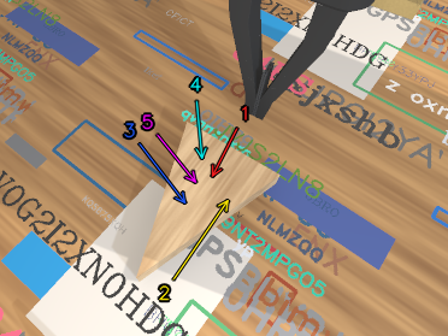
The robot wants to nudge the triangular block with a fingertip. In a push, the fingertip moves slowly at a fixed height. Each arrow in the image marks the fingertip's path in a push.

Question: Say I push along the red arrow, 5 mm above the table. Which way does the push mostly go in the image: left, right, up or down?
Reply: down

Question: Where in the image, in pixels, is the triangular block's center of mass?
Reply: [203, 190]

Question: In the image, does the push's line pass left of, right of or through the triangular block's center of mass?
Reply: Through it

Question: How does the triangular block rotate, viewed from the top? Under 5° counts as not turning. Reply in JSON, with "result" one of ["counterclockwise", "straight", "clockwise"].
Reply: {"result": "straight"}
